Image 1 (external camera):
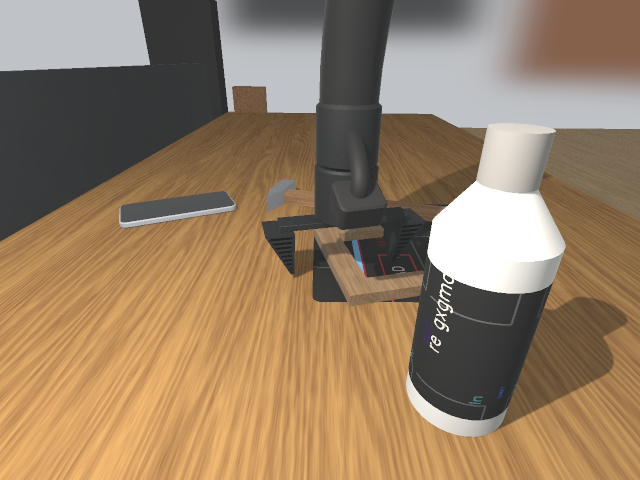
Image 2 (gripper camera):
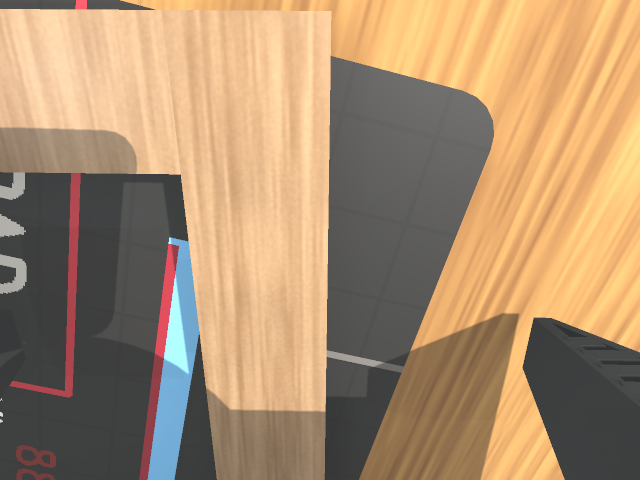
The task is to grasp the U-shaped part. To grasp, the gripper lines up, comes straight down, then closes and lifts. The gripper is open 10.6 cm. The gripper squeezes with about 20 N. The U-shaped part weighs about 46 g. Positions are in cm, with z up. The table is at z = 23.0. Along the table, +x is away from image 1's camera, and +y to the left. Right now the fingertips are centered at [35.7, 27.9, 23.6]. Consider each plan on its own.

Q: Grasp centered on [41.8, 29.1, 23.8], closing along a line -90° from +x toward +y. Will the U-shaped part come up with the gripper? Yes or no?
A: Yes

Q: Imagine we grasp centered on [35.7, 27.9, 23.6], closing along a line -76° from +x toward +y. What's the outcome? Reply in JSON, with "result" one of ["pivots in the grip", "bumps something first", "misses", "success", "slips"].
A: {"result": "success"}

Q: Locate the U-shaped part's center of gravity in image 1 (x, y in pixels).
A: [356, 257]

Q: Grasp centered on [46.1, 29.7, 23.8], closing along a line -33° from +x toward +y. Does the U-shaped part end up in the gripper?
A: No.

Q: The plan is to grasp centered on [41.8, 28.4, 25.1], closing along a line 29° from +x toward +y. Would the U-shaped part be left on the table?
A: Yes

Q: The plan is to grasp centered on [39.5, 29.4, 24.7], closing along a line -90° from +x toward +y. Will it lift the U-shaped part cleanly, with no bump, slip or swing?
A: No.

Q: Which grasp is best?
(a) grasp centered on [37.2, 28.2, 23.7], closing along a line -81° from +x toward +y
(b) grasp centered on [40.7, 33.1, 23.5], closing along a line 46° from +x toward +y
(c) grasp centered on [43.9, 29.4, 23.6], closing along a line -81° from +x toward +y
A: (a)

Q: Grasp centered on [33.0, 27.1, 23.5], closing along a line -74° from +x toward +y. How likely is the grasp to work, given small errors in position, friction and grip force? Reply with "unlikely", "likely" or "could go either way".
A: likely

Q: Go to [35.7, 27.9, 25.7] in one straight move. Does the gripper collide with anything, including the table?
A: No.

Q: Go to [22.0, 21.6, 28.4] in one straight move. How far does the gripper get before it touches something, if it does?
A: About 6.0 cm

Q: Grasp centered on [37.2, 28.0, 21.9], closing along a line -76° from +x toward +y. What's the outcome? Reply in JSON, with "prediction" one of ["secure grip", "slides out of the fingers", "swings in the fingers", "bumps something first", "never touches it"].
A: {"prediction": "bumps something first"}
